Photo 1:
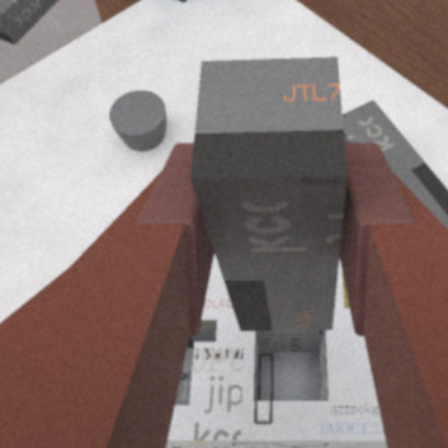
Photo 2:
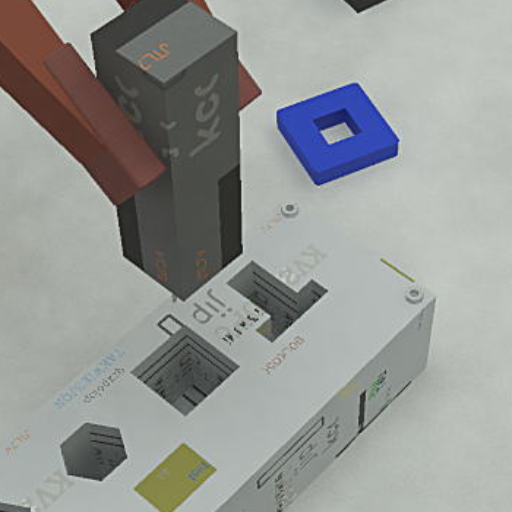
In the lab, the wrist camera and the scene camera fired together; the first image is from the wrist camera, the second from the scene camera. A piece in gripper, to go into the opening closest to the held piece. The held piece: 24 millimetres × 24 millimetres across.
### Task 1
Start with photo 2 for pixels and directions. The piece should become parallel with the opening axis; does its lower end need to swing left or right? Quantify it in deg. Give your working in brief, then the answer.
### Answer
Lower end at [183, 255]
50 mm back along its center line: [172, 126]
If it were straight, that would be at [164, 131]
The difference has a component of 7.9 px right
At about 4.0 px/mm, that's 7.9 / 4.0 = 2.0 mm
Its rear end leans asin(2.0 / 50) = 2° that way, so its lower end points left
So: Right, 2 degrees
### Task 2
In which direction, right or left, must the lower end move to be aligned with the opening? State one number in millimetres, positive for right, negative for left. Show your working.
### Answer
Lower end at [183, 255], opening at [185, 369]
Gap along the axis ≈ 62.3 mm
Pushed straight in, it lands at [200, 372]
Its miss has a component of 14.6 px right
Scale that way ≈ 3.05 px/mm
Offset = 14.6 / 3.05 = 4.8 mm
So: -4.8
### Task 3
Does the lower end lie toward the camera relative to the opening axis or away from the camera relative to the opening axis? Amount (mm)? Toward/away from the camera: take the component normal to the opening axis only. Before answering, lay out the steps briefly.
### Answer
Photo 2: lower end at [183, 255], opening at [185, 369]
Photo 1: lower end at [286, 286], opening at [290, 361]
Let g be the gap along the axis, d the offset away from photo 2's camera, and s the offset to the right in photo 2
s ≈ 4.8 mm
In photo 2 it looks 32.3 mm out along the axis: 0.55 g + 0.84 d - 0.01 s = 32.3
In photo 1 it looks 18.9 mm out along the axis: 0.23 g - 0.82 d + 0.53 s = 18.9
Solving: g = 62.5 mm, d = -2.4 mm
So: Toward, 2.4 mm
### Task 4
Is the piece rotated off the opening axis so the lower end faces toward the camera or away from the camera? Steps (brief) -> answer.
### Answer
Lower end at [183, 255]
50 mm back along its center line: [172, 126]
If it were straight, that would be at [164, 131]
The difference has a component of 4.1 px away from the camera
At about 2.91 px/mm, that's 4.1 / 2.91 = 1.4 mm
Its rear end leans asin(1.4 / 50) = 2° that way, so its lower end points toward the camera
So: Toward
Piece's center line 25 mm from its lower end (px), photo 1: [282, 248]
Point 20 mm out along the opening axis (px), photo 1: [292, 346]
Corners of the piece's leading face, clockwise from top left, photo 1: [243, 245], [328, 243], [332, 330], [240, 331]
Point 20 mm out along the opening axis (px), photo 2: [179, 335]
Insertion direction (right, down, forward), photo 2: [0.00, 0.54, 0.84]
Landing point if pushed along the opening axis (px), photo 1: [283, 347]
